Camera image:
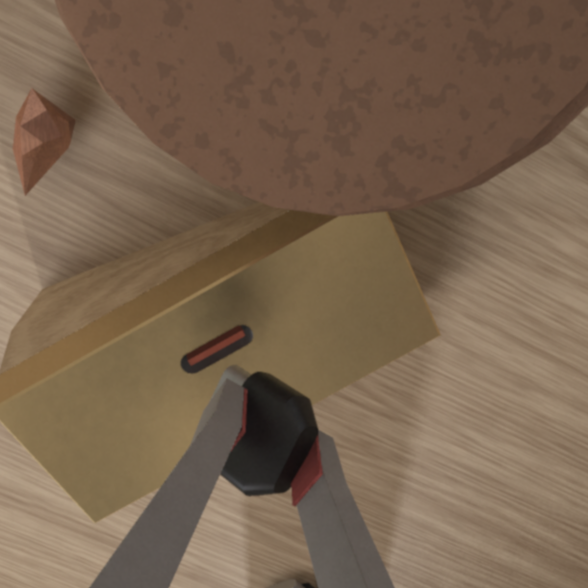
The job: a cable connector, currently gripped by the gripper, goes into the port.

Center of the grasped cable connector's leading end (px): [216, 403]
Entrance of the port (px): [216, 349]
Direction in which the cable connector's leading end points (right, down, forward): [-0.70, -0.42, 0.58]
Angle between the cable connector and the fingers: 45°
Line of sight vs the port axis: 29°
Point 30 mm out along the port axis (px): [231, 406]
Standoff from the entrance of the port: 24.8 mm
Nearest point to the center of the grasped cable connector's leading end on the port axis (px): [228, 395]
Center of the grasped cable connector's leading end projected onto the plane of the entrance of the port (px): [205, 356]
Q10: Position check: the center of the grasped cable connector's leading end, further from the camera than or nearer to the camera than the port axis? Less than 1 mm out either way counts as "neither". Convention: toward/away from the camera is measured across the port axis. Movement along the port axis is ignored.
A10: Further
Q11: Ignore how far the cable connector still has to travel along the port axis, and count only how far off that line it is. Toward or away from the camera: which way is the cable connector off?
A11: Away from the camera
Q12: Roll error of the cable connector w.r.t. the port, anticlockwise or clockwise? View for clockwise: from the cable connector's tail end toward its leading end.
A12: Anticlockwise
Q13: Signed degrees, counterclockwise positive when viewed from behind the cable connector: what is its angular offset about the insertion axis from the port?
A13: +29
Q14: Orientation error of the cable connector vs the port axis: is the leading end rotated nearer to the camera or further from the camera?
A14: Nearer
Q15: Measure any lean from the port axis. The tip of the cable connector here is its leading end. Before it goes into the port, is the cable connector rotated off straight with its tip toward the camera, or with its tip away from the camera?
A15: It's rotated with its tip toward the camera.
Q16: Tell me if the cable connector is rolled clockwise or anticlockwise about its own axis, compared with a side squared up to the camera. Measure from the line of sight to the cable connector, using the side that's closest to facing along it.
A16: Anticlockwise
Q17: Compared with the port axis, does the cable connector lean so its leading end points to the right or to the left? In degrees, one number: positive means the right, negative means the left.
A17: -32
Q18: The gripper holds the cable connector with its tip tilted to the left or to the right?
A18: The tip is tilted to the left.
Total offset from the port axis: 3.7 mm
